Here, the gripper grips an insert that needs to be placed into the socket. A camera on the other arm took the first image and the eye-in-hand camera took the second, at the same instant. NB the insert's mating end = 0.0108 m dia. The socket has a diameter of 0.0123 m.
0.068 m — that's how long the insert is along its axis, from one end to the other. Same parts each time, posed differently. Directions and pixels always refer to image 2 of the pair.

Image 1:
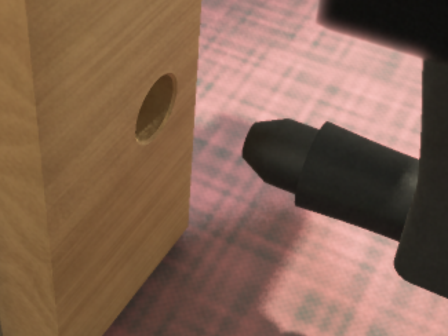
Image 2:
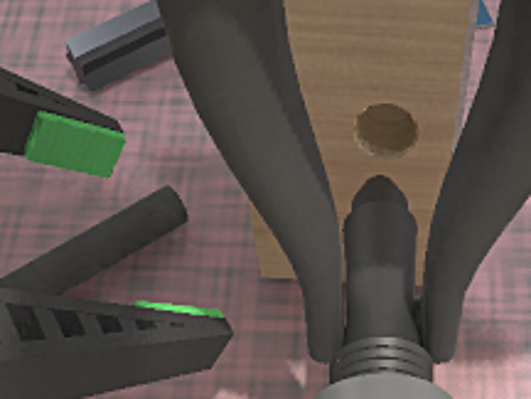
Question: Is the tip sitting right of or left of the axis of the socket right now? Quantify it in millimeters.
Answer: Left, 0.4 mm

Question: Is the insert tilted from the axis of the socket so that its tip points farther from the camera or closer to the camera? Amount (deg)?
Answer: 0°
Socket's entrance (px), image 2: [385, 132]
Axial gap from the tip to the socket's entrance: 17.6 mm

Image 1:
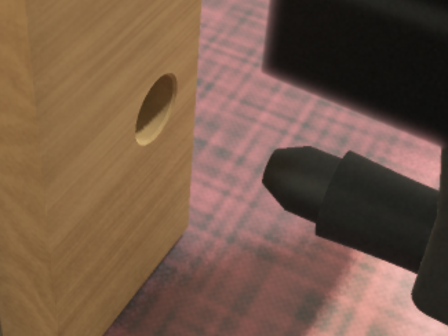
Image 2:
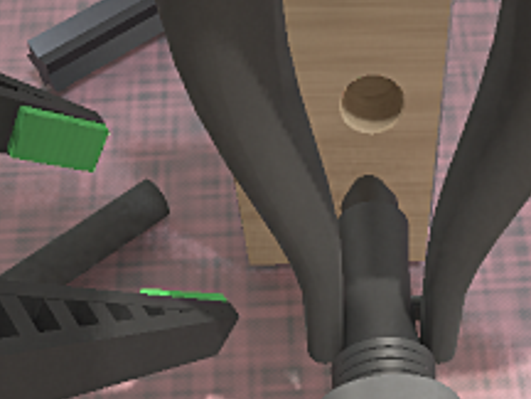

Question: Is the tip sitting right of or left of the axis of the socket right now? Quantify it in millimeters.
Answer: Left, 1.5 mm

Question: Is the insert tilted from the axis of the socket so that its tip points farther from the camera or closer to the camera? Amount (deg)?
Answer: 0°
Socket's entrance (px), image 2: [372, 105]
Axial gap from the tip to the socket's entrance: 22.1 mm
